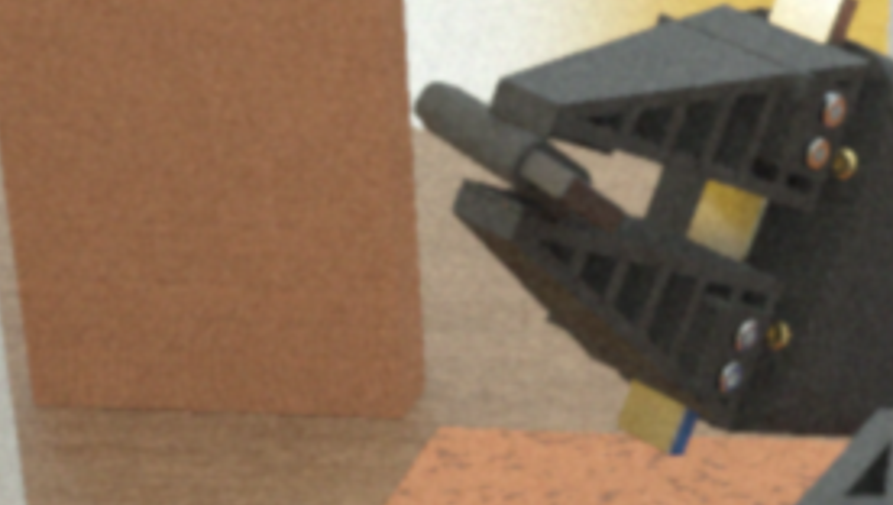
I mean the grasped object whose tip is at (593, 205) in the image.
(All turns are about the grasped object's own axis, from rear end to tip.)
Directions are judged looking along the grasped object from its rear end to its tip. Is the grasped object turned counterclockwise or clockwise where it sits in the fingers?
Counterclockwise
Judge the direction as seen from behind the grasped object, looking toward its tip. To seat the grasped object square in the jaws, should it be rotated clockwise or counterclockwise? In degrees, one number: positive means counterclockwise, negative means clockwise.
-15.2
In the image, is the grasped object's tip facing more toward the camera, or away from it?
Toward
